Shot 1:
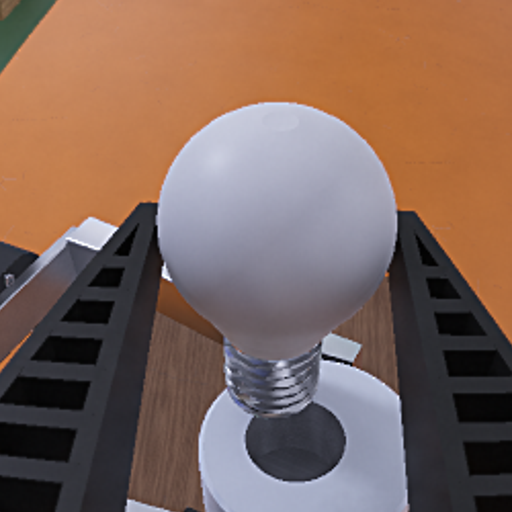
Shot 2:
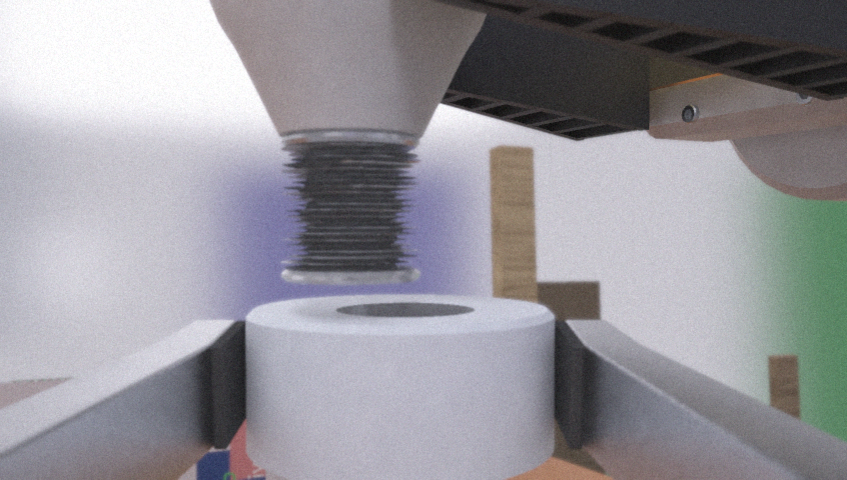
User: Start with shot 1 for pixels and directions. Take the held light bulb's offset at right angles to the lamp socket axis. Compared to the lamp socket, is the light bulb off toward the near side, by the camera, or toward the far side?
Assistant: Toward the far side, 14 mm.

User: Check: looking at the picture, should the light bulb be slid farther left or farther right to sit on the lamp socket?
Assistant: Farther right

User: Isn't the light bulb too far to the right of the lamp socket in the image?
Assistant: No
